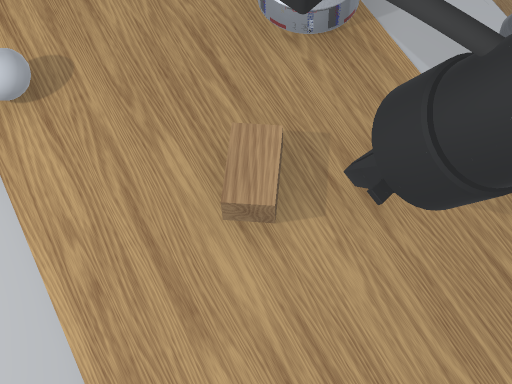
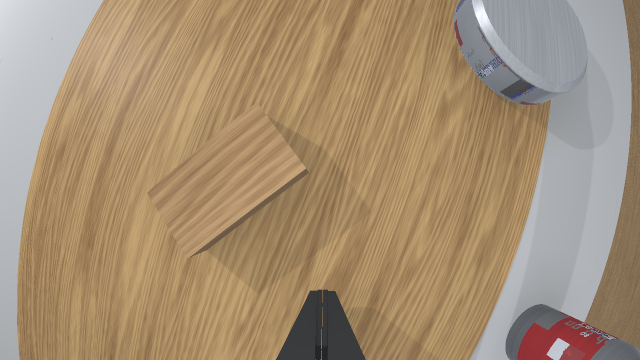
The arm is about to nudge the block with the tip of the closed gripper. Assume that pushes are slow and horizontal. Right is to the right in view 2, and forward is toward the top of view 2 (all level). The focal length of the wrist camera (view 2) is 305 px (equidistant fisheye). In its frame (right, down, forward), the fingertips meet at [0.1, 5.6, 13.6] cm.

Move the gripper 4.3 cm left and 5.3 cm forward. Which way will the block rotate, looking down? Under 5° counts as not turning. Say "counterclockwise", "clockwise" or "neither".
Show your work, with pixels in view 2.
The push goes from [322, 298] to [230, 186].
In view 2, it goes mostly up.
The center of mass is at [227, 182].
The push's line passes through the center of mass.
Pushing up, through the center of mass, slides it with almost no turn.
Answer: neither

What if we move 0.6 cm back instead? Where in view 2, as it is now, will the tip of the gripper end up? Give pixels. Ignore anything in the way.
[322, 309]

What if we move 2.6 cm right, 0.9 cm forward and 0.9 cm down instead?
[373, 274]

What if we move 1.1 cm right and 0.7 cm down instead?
[344, 293]

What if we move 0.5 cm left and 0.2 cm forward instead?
[311, 294]

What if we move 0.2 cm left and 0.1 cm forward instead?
[318, 296]
